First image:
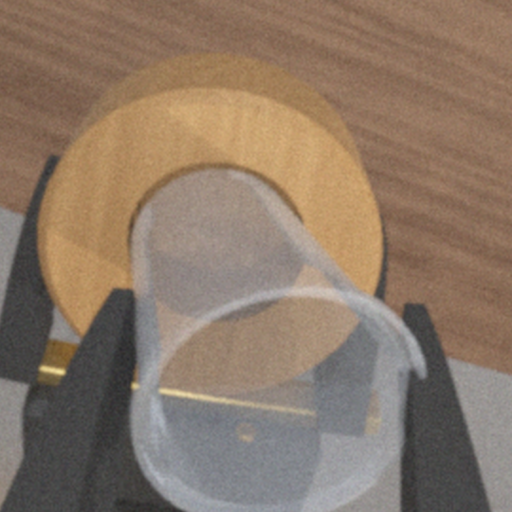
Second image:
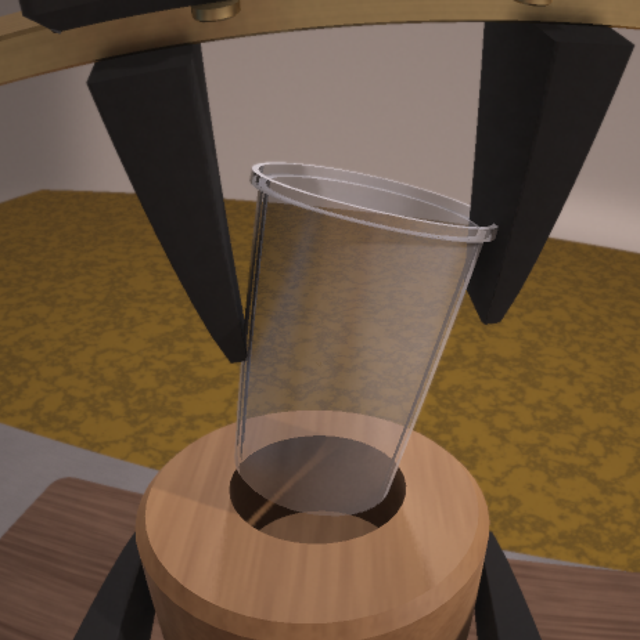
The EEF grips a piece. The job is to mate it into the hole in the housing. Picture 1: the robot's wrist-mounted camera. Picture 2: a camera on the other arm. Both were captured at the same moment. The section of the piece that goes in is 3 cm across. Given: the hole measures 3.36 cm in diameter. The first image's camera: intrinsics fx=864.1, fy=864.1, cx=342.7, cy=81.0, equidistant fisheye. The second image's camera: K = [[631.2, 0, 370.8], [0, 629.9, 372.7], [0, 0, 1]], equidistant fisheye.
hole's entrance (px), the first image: [216, 245]
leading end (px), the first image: [213, 245]
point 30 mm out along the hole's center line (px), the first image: [211, 332]
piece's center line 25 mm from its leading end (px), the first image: [241, 315]
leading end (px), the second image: [313, 465]
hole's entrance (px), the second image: [317, 483]
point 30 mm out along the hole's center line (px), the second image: [315, 339]
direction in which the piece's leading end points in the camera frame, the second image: [-0.23, 0.89, 0.40]
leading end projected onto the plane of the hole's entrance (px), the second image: [313, 479]
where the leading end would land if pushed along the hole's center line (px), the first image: [213, 237]

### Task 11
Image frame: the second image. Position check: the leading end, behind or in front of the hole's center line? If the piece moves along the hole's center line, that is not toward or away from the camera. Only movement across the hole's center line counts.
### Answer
behind

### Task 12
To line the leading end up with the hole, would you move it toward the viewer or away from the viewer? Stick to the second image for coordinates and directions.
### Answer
toward

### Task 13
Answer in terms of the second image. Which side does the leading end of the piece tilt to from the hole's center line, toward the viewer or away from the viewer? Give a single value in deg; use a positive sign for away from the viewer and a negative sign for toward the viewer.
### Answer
-2

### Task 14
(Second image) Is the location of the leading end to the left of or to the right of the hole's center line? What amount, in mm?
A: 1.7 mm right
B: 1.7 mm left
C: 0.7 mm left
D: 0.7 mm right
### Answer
C

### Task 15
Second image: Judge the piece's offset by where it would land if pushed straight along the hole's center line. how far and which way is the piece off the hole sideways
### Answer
0.7 mm left

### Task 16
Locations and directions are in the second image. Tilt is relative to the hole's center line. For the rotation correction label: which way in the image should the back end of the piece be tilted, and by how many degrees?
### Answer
Left, 12°

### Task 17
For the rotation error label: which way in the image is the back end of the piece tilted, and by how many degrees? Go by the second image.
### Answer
Right, 12°

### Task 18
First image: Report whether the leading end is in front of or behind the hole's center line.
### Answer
in front

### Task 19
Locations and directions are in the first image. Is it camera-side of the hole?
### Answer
Yes.
